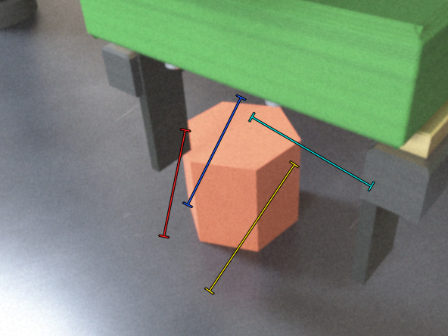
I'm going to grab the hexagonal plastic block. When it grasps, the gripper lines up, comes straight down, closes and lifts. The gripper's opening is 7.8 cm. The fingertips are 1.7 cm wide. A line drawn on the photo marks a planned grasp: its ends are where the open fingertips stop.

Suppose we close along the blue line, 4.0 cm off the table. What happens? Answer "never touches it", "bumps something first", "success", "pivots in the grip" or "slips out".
success
